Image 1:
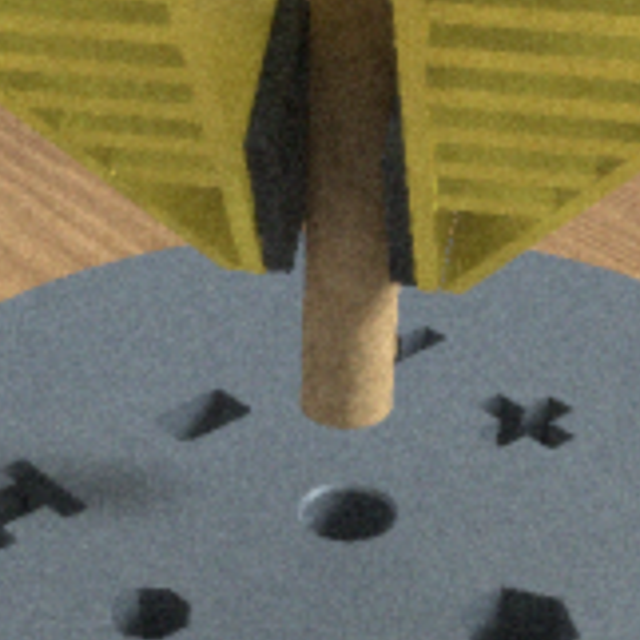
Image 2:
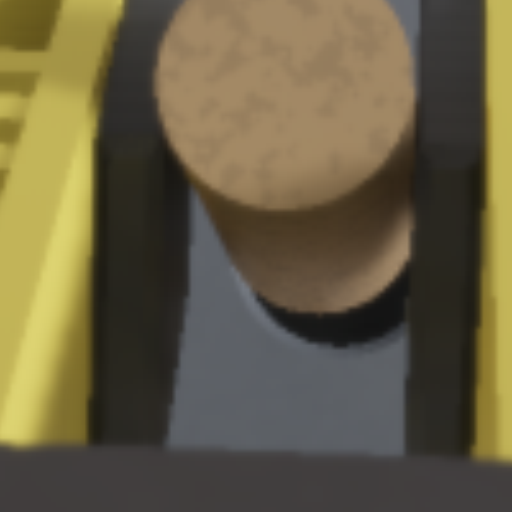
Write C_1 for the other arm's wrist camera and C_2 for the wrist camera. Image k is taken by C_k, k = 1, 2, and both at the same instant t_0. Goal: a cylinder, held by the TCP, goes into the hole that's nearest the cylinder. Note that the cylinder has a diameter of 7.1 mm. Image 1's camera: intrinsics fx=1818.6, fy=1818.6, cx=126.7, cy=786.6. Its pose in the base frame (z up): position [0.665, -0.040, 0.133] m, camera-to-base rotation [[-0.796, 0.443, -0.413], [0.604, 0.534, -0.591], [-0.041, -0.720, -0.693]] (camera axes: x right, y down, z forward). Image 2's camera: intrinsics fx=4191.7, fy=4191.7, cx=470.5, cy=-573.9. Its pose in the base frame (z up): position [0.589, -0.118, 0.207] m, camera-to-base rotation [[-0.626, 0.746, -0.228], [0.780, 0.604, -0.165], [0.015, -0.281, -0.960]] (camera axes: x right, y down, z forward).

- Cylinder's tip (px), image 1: (346,404)
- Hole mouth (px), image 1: (347,511)
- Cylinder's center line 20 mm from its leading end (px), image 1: (356,160)
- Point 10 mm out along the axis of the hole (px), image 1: (353,406)
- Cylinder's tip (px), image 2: (318,212)
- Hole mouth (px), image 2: (340,246)
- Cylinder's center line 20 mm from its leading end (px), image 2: (301,145)
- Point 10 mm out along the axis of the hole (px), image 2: (335,220)
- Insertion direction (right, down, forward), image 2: [-0.01, 0.28, 0.96]
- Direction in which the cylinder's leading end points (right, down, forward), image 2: [-0.01, 0.28, 0.96]
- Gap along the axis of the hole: 10.0 mm
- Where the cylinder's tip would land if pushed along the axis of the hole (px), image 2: (323,238)
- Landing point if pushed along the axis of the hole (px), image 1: (340,509)

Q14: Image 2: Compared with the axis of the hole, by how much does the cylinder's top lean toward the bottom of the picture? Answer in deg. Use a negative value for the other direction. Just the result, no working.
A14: 0
